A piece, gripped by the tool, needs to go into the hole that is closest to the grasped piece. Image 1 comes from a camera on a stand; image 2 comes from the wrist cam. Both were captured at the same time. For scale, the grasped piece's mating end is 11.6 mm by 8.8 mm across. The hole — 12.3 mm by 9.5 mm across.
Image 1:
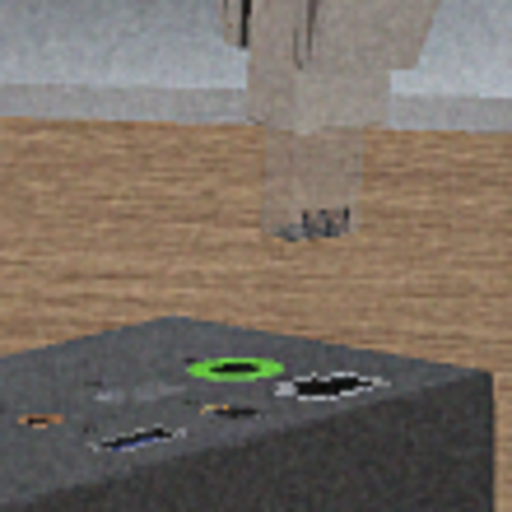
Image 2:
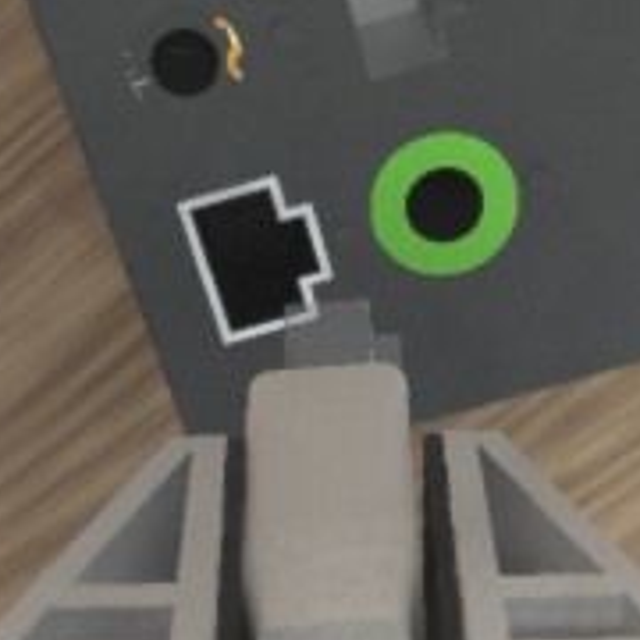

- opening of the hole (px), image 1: (332, 387)
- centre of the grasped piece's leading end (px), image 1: (309, 233)
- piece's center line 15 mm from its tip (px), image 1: (316, 123)
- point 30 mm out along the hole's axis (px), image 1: (327, 166)
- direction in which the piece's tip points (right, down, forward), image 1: [-0.06, 0.96, 0.29]
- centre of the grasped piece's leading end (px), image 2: (333, 365)
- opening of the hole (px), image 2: (249, 261)
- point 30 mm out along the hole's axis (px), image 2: (267, 418)
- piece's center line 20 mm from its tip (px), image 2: (336, 499)
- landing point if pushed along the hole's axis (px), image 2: (315, 265)
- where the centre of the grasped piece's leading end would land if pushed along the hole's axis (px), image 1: (313, 379)
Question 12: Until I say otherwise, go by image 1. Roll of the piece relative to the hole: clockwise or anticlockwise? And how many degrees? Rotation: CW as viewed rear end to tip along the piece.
10° clockwise
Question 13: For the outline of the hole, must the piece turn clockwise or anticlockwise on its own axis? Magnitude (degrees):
10° anticlockwise
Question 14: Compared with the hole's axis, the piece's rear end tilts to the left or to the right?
right
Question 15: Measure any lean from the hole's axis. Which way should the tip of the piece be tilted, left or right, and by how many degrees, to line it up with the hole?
Right, 5 degrees
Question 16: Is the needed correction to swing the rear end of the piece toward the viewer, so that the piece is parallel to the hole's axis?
no
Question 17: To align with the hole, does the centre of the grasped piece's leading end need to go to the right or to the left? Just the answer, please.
right
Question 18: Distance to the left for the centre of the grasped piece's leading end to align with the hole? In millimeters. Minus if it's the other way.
-2.5
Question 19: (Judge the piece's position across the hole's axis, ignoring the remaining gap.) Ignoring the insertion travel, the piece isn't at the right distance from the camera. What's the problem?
It's too far from the camera.
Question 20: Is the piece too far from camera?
Yes
